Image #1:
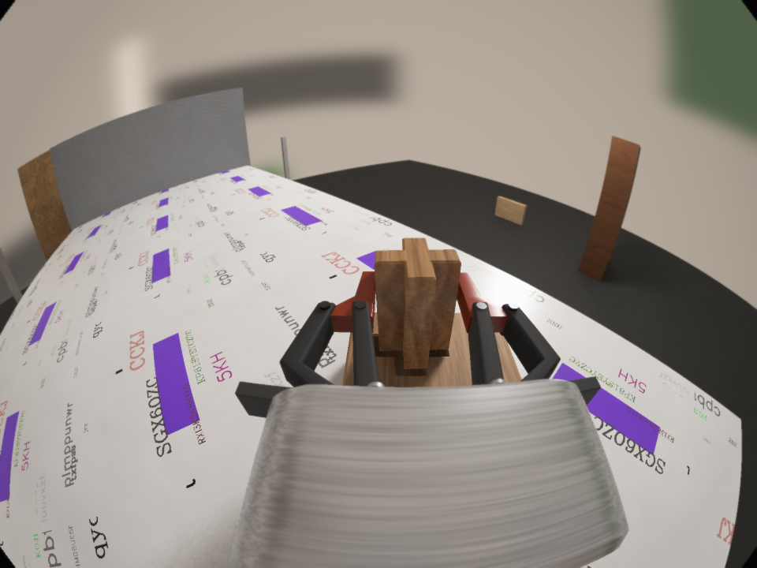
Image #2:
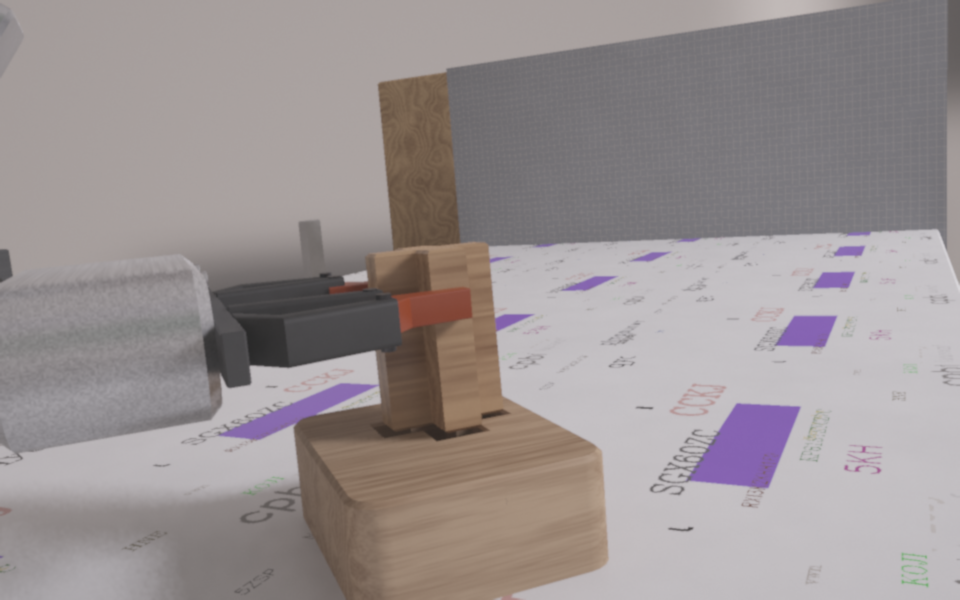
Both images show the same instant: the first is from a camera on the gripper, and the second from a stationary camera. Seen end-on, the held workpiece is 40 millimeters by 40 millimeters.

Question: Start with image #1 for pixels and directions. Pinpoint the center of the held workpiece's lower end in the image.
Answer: (413, 343)

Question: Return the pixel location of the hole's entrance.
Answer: (409, 345)

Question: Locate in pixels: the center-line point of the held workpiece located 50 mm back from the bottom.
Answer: (416, 271)

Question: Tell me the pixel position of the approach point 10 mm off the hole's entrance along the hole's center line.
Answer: (410, 333)

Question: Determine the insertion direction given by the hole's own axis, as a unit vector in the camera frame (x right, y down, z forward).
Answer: [0.01, 0.83, 0.56]

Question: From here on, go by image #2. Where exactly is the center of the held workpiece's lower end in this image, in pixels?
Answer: (443, 418)

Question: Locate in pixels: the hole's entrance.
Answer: (440, 419)

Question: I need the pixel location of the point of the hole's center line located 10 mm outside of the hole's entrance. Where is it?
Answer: (437, 391)

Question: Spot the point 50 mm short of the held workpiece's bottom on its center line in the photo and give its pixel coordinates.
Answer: (429, 274)

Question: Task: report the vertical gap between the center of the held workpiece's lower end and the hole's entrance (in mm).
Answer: 0.8 mm

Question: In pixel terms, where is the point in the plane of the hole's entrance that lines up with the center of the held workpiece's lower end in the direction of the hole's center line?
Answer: (444, 420)

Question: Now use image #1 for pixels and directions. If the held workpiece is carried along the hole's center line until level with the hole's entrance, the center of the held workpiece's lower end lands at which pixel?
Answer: (413, 344)

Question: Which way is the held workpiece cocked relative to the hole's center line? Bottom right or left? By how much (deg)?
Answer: right, 2 degrees

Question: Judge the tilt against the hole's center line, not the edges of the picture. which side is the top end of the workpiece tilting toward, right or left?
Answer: left

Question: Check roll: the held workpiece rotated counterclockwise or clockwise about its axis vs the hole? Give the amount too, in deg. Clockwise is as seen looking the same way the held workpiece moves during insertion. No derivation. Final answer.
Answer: 0 degrees

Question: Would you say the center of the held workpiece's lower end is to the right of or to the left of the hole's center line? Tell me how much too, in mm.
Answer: right, 2.5 mm

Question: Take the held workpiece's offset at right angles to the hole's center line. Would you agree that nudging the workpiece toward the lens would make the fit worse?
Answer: No

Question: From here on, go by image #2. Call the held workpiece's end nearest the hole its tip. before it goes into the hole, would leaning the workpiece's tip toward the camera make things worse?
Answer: yes

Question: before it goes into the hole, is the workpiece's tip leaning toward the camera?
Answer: yes

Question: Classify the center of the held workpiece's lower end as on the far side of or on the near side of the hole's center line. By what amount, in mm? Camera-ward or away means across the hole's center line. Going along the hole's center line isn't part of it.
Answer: near side, 2.3 mm
